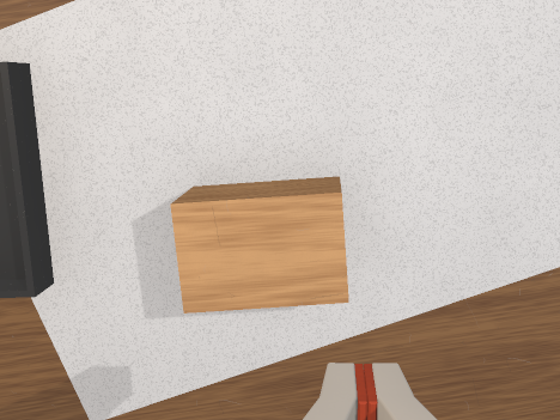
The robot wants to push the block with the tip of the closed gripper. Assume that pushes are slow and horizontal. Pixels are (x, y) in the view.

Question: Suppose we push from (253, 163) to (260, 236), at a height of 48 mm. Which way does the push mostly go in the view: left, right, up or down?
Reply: down

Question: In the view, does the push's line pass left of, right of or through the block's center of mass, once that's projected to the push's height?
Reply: Through it

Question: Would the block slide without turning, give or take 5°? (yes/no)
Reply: yes
